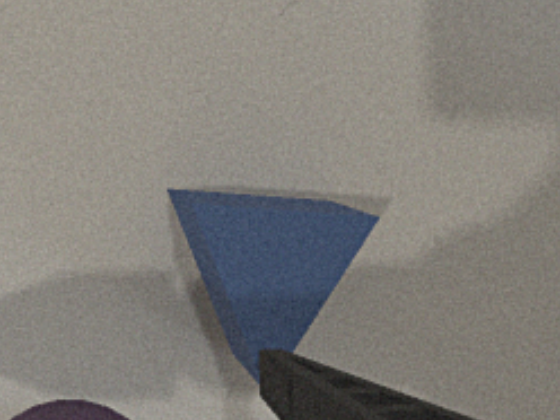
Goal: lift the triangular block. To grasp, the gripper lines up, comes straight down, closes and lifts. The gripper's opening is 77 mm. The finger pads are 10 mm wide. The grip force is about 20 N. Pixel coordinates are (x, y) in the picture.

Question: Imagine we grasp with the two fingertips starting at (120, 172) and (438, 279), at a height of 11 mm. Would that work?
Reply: Yes.
